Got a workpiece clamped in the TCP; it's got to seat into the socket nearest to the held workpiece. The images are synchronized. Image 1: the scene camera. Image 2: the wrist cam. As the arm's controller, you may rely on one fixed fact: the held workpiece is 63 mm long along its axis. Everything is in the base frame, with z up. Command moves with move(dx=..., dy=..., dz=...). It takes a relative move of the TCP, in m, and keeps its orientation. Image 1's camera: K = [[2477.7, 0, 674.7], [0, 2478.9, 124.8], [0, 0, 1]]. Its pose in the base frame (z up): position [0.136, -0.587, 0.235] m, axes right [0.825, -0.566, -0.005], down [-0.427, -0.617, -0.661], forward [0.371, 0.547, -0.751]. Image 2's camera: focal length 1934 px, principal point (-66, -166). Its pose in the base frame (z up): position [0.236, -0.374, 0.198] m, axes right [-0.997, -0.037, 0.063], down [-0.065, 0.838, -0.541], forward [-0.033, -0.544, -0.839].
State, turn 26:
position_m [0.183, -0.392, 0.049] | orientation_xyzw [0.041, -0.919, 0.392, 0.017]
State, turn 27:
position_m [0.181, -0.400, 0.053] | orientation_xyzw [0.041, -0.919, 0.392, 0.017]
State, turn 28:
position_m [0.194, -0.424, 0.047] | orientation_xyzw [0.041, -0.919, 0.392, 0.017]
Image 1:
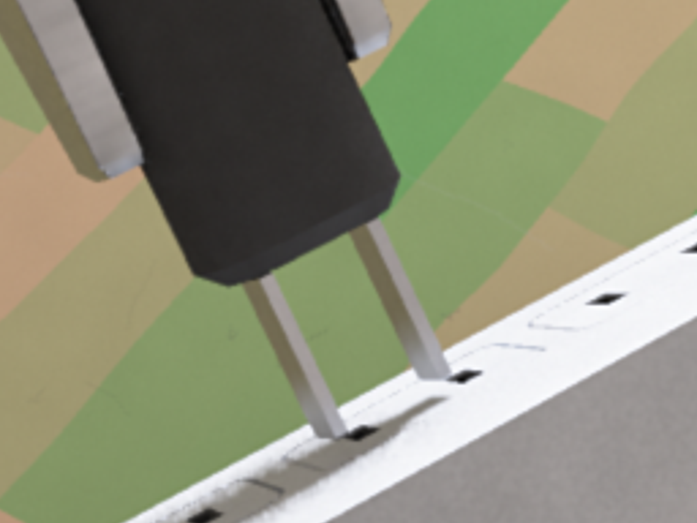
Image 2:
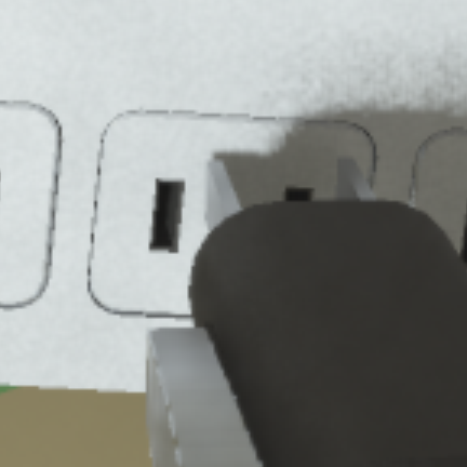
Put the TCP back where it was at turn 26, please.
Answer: move(dx=-0.011, dy=0.032, dz=0.002)
